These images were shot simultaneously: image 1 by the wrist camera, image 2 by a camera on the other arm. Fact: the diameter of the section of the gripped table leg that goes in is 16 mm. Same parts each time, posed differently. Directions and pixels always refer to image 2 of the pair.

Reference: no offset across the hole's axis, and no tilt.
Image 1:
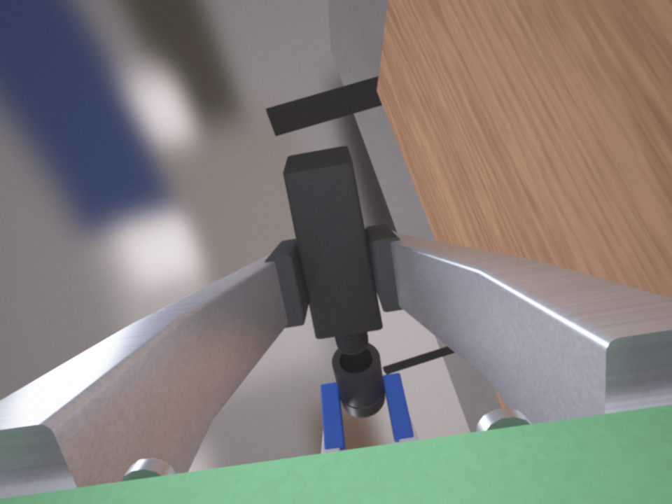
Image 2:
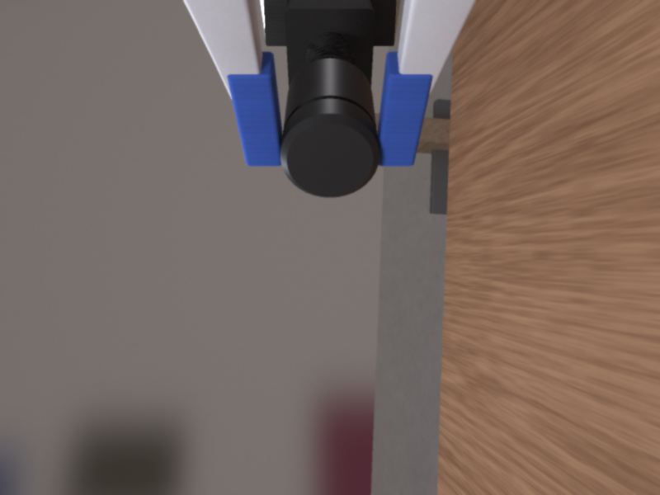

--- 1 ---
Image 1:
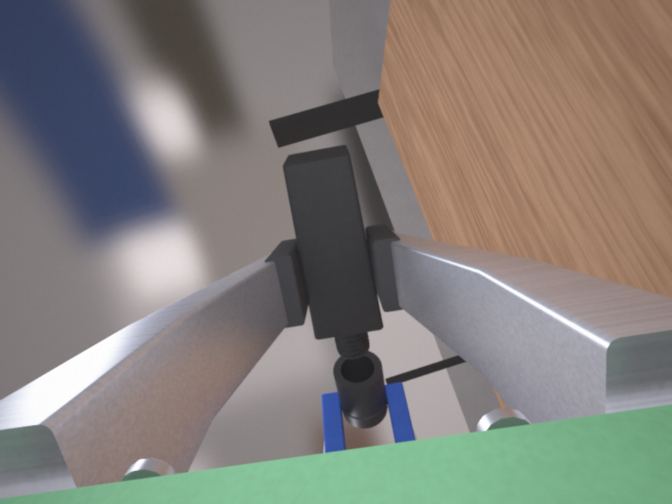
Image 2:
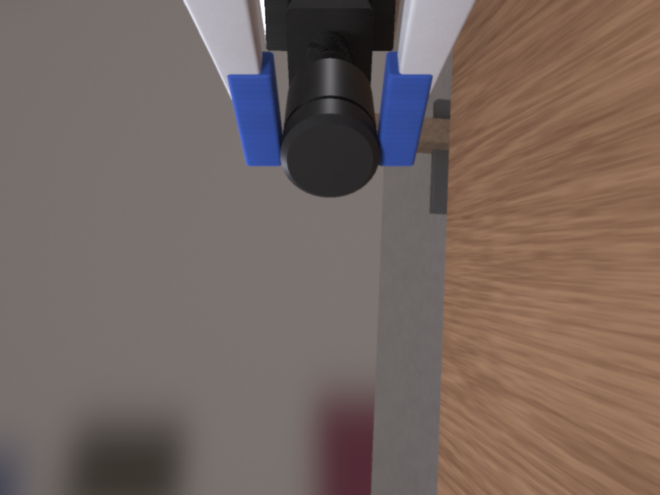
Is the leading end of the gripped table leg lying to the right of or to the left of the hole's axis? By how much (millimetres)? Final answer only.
0.0 mm
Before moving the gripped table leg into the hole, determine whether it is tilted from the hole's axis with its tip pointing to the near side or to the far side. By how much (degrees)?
Near side, 3.0 degrees
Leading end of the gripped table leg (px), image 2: (330, 77)

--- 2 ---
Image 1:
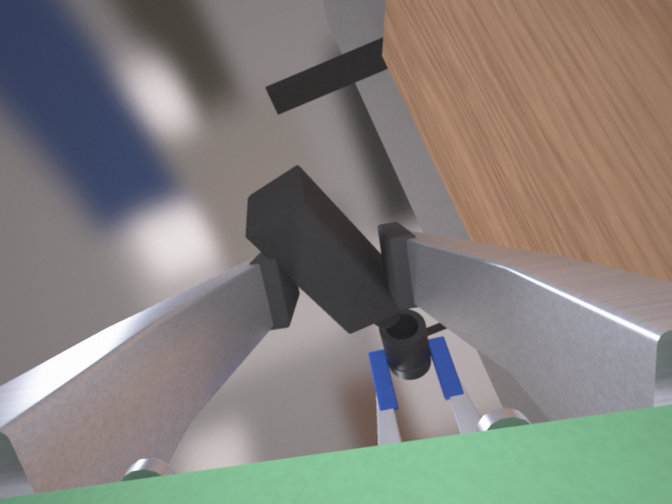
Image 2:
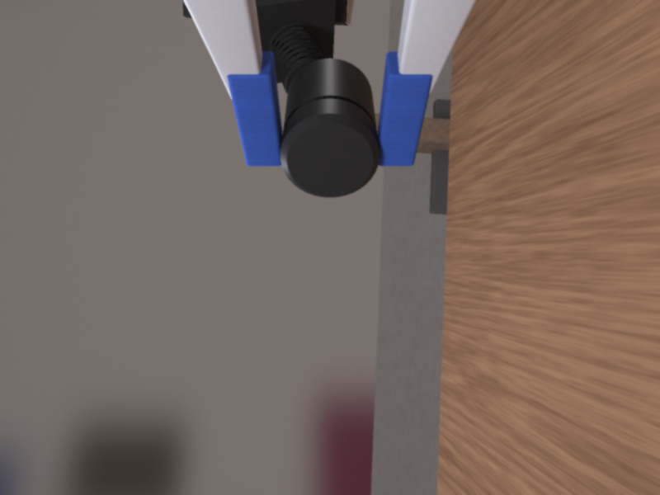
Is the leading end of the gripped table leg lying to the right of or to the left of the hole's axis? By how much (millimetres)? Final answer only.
Left, 6.2 mm
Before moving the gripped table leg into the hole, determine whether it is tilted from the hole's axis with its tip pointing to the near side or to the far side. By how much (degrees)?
Far side, 11.8 degrees
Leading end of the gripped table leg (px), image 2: (309, 82)

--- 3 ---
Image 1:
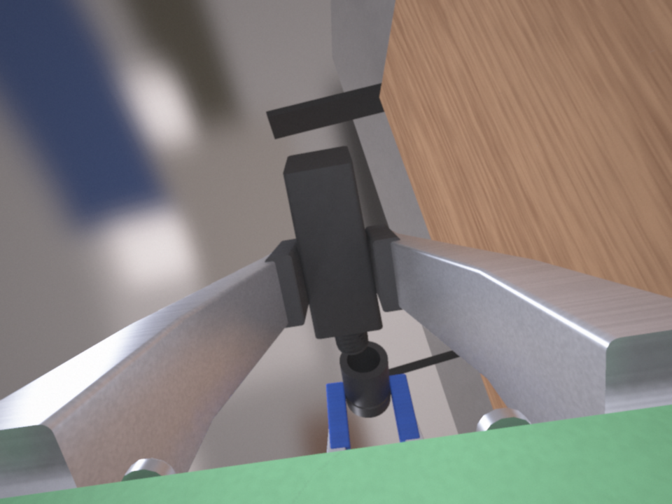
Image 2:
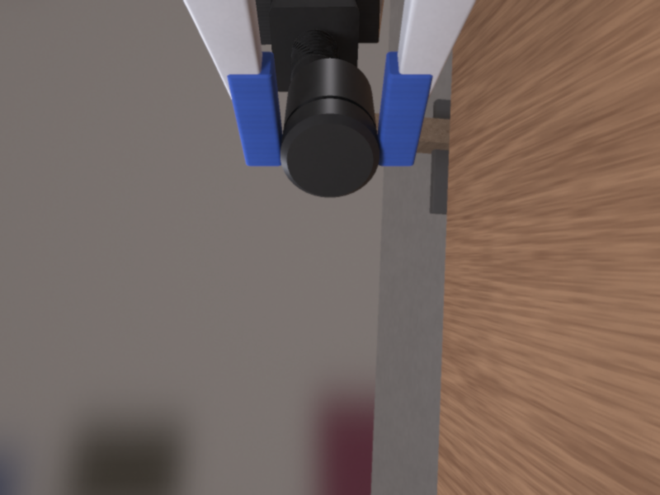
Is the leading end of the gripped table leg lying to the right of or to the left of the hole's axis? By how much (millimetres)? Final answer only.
Left, 4.3 mm
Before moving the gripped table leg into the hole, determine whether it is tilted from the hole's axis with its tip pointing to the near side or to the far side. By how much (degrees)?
Far side, 0.7 degrees
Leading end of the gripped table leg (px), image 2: (316, 79)

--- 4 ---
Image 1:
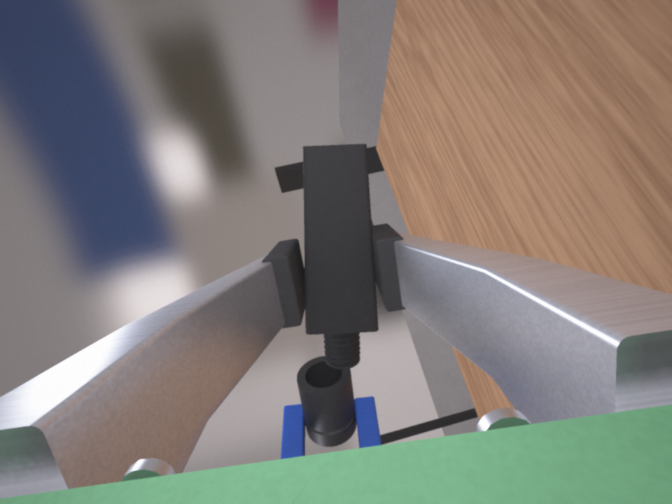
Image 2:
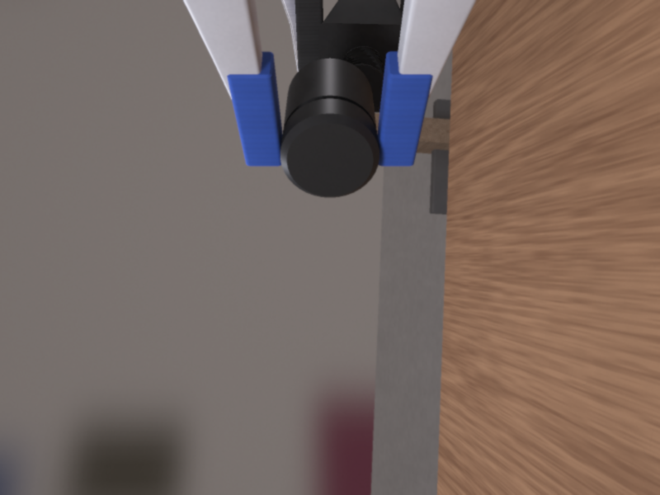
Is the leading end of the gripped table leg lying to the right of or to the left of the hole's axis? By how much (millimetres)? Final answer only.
Right, 9.2 mm
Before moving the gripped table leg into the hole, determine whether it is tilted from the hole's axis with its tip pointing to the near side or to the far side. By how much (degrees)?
Near side, 7.8 degrees
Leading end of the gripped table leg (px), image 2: (361, 91)
